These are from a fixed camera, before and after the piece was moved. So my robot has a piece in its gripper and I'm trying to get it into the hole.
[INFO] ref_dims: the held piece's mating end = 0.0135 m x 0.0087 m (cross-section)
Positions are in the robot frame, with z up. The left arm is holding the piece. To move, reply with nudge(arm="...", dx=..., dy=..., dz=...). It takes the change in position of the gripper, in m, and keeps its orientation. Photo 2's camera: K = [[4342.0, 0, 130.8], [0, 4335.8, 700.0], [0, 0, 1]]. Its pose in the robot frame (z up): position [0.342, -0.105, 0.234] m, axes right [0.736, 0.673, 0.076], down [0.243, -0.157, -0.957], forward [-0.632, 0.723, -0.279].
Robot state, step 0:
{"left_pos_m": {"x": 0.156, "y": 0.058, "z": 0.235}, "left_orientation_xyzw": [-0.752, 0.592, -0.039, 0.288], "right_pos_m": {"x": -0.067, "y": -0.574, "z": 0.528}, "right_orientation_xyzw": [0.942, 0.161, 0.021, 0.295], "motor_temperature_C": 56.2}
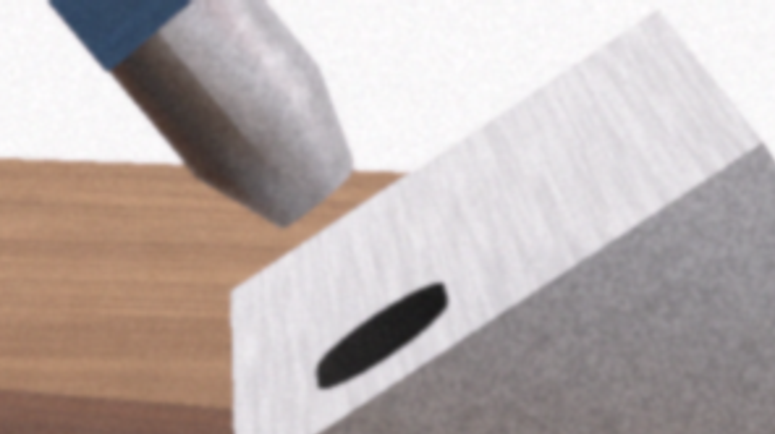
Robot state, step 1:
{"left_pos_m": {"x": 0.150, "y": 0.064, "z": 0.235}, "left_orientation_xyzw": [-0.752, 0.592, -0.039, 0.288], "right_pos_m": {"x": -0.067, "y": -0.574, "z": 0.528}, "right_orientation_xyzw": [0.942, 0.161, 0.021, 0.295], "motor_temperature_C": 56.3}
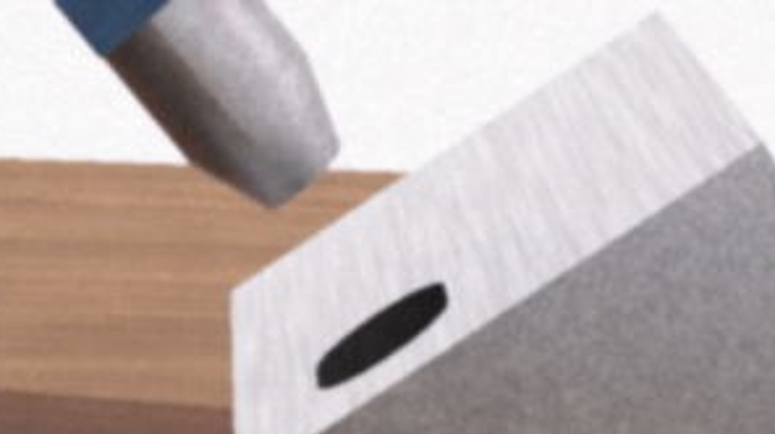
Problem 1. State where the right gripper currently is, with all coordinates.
{"x": -0.067, "y": -0.574, "z": 0.528}
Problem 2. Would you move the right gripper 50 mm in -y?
nudge(arm="right", dx=0.000, dy=-0.050, dz=0.000)
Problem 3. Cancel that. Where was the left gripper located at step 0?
{"x": 0.156, "y": 0.058, "z": 0.235}
